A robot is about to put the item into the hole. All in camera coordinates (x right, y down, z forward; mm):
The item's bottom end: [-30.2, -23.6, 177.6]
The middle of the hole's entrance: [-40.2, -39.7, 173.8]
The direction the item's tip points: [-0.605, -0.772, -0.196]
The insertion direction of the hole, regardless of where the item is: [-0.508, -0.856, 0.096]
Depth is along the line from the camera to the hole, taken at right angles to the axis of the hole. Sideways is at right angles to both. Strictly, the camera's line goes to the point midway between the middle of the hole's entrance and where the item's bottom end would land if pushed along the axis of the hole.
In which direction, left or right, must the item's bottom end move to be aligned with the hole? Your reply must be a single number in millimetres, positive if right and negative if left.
-1

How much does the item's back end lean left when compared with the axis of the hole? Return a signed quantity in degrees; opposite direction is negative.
-9

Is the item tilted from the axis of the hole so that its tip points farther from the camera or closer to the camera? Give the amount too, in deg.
Closer, 16°

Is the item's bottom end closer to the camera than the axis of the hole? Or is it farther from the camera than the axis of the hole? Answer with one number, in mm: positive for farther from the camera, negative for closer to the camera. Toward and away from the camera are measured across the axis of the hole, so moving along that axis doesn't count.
6
